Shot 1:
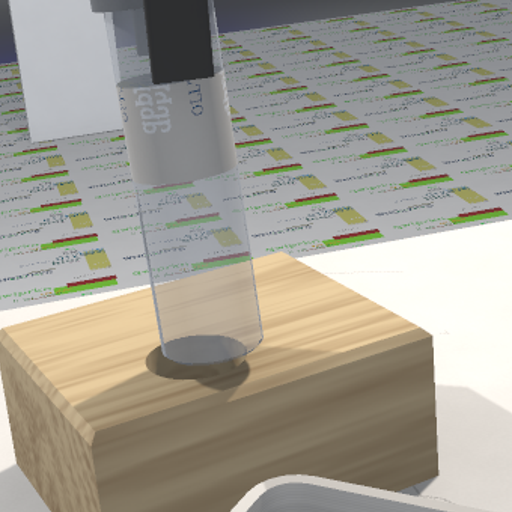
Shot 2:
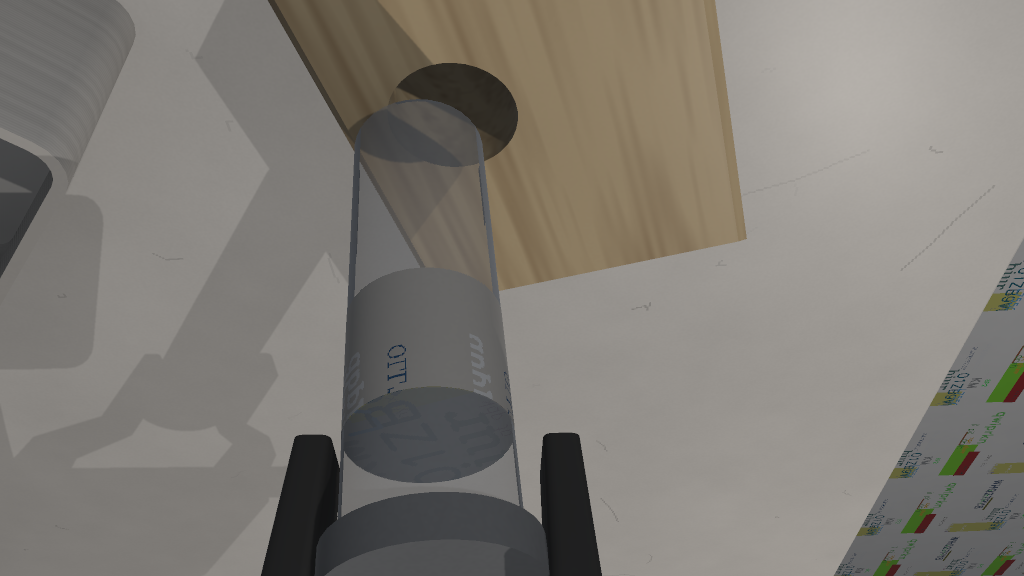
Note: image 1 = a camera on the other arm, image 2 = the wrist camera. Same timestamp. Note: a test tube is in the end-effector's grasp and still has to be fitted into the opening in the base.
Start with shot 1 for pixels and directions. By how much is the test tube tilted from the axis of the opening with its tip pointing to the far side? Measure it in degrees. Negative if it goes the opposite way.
-4
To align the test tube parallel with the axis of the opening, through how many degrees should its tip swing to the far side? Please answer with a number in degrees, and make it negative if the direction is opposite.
4
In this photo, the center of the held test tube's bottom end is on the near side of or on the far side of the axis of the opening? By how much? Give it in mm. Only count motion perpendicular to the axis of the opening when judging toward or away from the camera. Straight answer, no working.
near side, 5.7 mm
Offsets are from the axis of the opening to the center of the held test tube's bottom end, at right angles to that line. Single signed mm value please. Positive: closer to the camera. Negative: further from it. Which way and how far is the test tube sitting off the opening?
5.7
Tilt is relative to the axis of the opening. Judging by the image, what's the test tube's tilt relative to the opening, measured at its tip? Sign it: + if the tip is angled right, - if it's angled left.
3°
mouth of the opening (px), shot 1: [196, 356]
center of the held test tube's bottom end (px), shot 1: [213, 347]
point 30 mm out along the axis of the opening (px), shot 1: [182, 233]
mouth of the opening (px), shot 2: [452, 117]
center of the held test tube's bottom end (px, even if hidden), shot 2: [419, 149]
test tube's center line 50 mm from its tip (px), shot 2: [426, 371]
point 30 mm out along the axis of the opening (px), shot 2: [448, 238]
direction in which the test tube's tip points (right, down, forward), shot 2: [-0.09, -0.73, 0.67]
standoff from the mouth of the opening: 4.4 mm
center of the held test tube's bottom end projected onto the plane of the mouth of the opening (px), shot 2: [420, 133]
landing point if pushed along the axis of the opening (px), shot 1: [215, 365]
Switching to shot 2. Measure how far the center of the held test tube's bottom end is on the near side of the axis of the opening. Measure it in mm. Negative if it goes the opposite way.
-4.1
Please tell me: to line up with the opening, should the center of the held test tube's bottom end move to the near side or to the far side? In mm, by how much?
near side, 4.1 mm
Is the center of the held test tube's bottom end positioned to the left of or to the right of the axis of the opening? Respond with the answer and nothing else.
left
